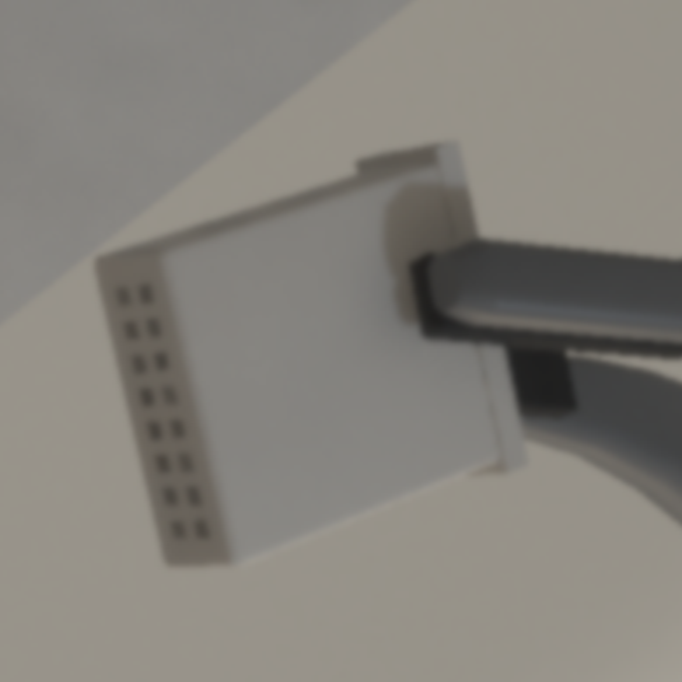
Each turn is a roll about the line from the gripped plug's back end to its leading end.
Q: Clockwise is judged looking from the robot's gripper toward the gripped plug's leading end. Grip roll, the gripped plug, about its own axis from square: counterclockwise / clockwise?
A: Counterclockwise
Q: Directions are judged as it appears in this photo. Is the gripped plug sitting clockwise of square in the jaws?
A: Yes
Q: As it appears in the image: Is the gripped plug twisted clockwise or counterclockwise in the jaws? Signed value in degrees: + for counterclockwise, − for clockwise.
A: -17
